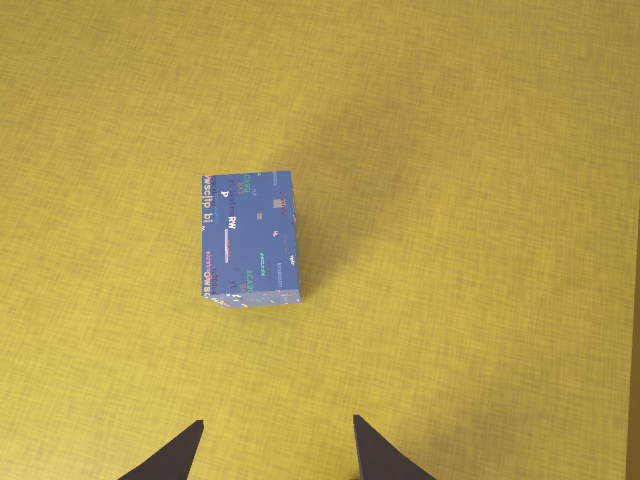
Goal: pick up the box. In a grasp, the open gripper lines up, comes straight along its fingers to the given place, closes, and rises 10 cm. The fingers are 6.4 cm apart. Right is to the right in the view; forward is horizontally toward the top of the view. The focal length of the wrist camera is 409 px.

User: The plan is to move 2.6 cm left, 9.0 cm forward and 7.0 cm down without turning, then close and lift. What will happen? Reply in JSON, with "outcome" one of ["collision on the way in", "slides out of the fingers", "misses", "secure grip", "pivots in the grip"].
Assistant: {"outcome": "secure grip"}

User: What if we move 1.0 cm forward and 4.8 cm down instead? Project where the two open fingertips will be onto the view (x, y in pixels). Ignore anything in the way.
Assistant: (228, 388) and (345, 385)
